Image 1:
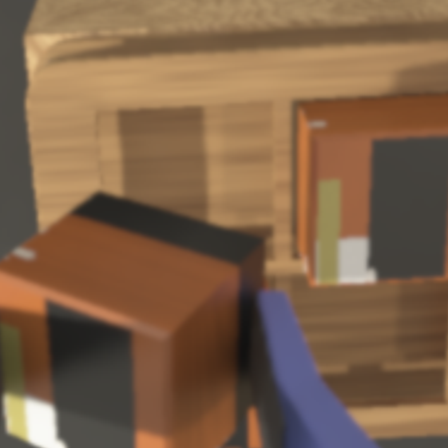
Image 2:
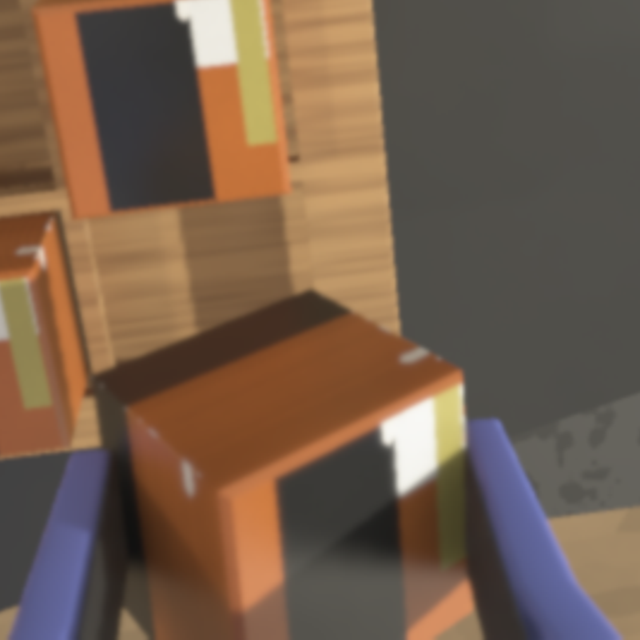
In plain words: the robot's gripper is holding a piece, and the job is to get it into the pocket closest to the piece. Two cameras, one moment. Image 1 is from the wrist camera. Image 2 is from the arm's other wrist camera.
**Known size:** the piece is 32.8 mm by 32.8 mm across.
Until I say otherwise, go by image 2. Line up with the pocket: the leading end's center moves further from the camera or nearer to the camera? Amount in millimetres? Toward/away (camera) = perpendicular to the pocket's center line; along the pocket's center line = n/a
2.1 mm further
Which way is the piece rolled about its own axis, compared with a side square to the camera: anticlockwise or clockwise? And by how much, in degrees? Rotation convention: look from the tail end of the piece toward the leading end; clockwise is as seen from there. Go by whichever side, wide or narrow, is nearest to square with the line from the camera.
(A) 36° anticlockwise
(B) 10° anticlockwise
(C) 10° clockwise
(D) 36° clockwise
D
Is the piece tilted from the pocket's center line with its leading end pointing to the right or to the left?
left
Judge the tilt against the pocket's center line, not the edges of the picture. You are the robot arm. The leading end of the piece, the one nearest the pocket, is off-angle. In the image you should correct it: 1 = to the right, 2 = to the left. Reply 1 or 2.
1
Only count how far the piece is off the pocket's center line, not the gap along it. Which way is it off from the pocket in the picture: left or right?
Right
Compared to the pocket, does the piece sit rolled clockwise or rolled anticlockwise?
clockwise
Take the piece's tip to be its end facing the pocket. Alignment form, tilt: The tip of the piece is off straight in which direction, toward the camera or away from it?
The tip is off straight by 10° away from the camera.
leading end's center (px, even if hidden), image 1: (181, 291)
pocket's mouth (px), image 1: (188, 188)
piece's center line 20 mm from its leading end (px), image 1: (119, 351)
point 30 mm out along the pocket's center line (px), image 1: (195, 252)
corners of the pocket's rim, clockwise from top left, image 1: (95, 110), (274, 100), (275, 260), (107, 269)
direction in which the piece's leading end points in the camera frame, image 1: [0.54, -0.42, 0.73]
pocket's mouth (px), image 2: (206, 290)
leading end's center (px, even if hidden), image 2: (216, 437)
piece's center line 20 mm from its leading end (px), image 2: (304, 511)
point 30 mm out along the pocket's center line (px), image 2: (199, 398)
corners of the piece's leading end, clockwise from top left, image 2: (95, 376), (302, 294), (318, 489), (124, 592)
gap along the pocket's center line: 41.3 mm
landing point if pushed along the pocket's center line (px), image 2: (222, 279)
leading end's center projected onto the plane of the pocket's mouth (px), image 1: (174, 196)
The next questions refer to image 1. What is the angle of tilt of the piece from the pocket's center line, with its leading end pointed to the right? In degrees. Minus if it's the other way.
33
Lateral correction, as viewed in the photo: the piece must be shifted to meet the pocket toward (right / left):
Right
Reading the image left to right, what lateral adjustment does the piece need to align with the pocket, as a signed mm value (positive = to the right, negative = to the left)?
+3.0 mm
